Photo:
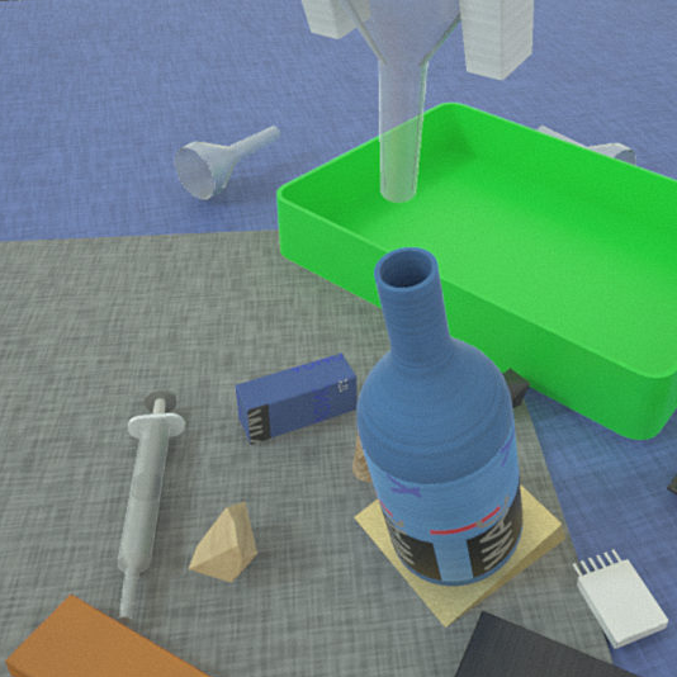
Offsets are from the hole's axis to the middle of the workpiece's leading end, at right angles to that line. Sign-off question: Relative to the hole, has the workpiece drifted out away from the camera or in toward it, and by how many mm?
Out away from the camera, 3 mm

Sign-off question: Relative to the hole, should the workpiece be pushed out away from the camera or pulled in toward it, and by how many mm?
In toward the camera, 3 mm

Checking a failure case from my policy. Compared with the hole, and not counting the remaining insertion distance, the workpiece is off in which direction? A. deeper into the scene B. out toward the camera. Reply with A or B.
A

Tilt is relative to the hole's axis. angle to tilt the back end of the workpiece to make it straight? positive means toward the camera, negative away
-5.8°

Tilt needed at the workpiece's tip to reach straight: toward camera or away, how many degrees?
Toward, 5.8°

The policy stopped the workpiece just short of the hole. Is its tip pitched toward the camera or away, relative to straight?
Its tip is pitched away from the camera.

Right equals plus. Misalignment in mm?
2 mm

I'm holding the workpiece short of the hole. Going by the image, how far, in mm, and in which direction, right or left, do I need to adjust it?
2 mm, left

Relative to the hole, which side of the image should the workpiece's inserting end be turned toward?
Right
